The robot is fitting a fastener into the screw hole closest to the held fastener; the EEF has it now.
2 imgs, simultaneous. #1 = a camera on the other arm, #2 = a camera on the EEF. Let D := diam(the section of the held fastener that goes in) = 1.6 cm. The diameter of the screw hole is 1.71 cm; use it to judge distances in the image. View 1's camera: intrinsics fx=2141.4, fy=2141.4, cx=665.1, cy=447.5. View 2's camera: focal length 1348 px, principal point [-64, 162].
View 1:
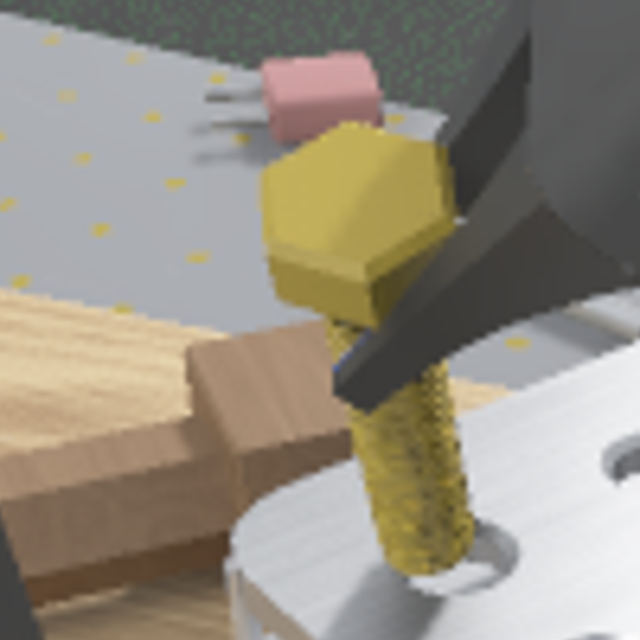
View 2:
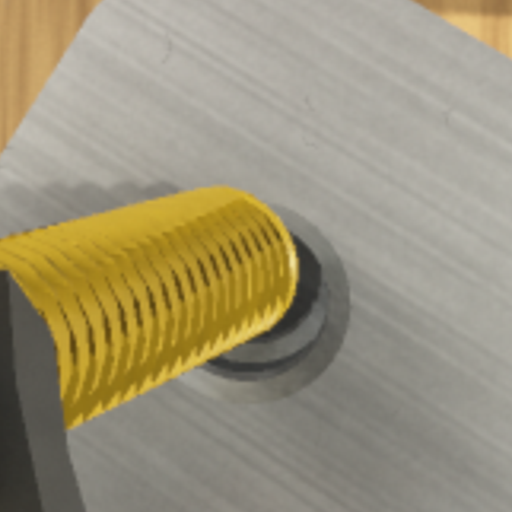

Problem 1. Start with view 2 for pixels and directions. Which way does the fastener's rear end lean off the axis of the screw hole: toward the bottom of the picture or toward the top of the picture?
Down
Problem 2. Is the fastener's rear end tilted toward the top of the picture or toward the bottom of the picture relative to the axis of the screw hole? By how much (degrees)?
4 deg down
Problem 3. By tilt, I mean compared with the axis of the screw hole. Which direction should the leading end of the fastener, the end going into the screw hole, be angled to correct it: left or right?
left
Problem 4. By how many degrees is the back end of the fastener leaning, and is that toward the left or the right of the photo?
21°, toward the left.
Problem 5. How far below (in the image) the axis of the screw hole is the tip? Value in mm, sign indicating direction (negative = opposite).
-4
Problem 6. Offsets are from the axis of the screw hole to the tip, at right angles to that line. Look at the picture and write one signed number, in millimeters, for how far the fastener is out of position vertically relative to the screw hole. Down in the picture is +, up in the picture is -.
-4 mm
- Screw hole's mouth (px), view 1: [456, 555]
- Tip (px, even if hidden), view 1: [427, 537]
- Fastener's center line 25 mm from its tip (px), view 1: [408, 448]
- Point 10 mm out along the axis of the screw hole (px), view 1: [453, 505]
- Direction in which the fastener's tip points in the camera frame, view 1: [0.02, 0.58, 0.82]
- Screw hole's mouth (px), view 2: [243, 301]
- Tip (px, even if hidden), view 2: [224, 264]
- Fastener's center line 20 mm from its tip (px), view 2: [132, 297]
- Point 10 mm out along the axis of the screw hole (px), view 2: [240, 312]
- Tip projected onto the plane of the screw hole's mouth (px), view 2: [225, 260]
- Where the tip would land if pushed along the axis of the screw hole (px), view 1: [428, 556]
